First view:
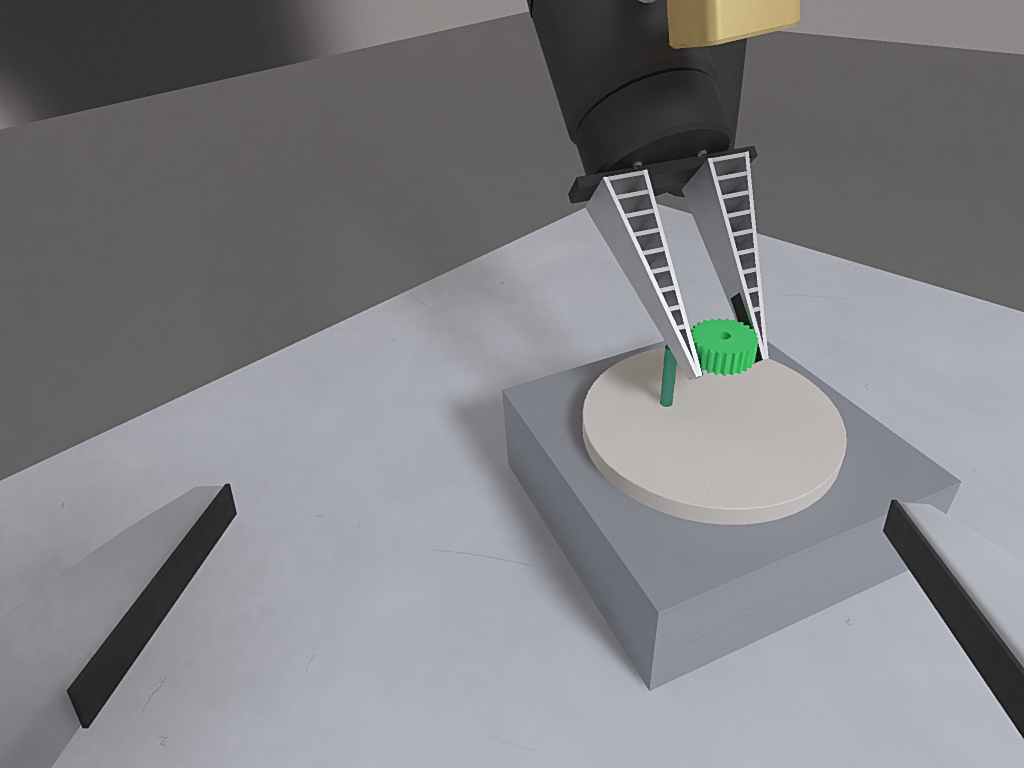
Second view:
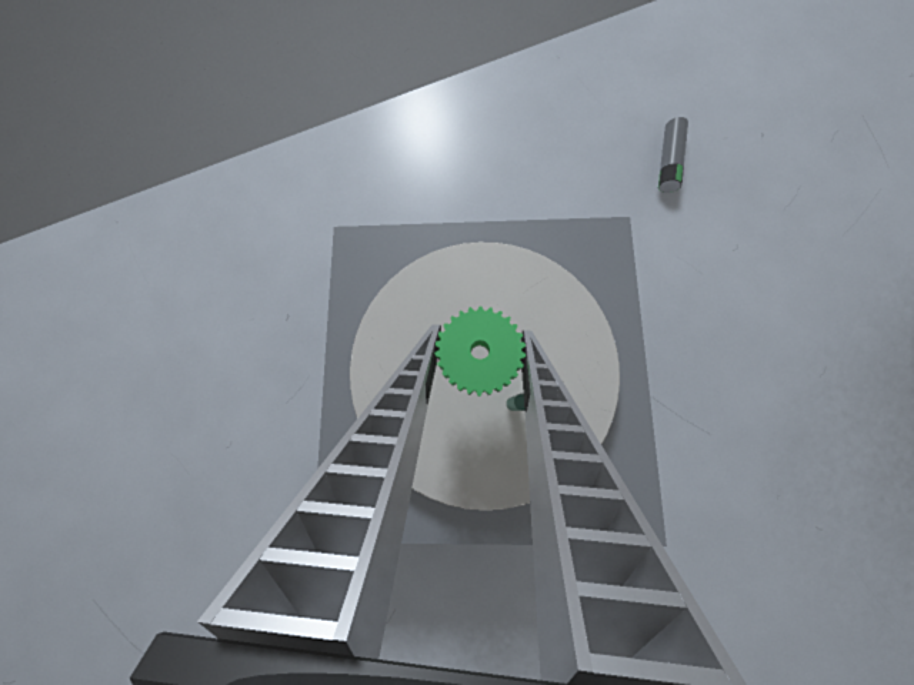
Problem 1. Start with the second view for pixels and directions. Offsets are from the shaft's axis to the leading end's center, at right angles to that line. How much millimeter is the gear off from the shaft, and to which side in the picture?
15.2 mm to the left

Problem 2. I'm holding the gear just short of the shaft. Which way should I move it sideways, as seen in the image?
Right.

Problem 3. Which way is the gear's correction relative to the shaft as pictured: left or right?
Right

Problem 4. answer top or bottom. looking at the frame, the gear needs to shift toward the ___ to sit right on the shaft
bottom

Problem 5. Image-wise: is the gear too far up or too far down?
Too far up

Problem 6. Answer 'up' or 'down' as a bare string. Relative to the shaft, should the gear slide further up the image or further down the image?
down
